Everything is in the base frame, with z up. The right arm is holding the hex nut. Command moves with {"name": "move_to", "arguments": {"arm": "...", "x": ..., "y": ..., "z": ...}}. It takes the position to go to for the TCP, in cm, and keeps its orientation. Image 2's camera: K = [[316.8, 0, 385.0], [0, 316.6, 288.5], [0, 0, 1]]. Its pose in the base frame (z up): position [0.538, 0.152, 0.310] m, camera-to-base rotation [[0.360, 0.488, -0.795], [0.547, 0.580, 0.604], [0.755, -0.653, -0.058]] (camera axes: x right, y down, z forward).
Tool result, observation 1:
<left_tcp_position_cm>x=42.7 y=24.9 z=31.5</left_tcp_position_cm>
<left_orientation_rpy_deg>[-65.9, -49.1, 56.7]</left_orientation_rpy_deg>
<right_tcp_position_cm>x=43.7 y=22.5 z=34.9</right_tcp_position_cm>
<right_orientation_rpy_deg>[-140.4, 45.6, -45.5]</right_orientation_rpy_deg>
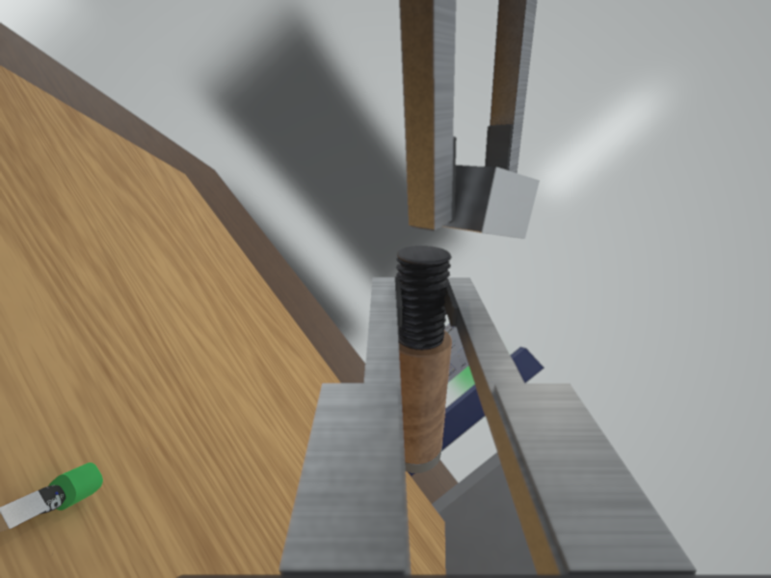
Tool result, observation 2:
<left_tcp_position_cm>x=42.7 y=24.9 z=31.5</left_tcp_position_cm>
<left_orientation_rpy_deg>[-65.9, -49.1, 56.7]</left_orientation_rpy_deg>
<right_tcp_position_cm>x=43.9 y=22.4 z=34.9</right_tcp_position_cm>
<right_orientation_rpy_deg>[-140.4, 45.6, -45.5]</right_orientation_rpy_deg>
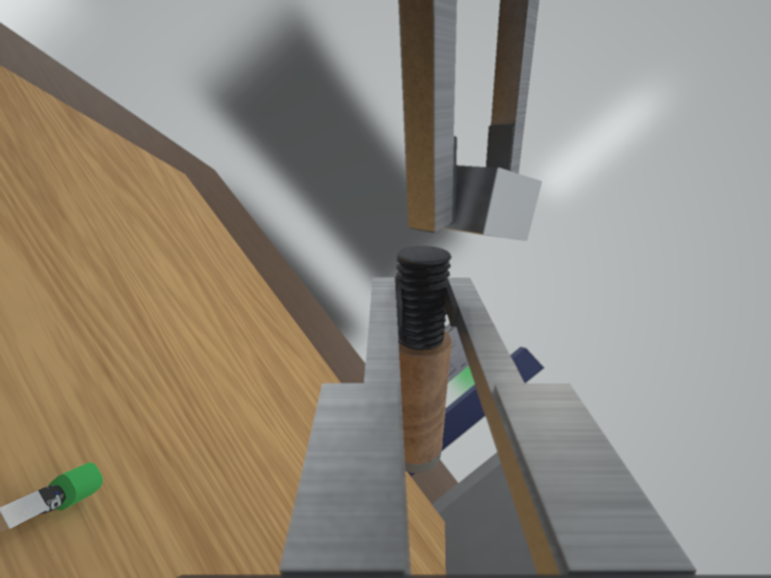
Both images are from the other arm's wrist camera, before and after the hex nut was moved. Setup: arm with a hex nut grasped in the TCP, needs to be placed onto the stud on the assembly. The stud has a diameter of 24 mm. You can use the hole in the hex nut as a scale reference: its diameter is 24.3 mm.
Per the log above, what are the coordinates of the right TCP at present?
x=43.9 y=22.4 z=34.9
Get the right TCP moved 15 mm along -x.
{"name": "move_to", "arguments": {"arm": "right", "x": 42.4, "y": 22.4, "z": 34.9}}
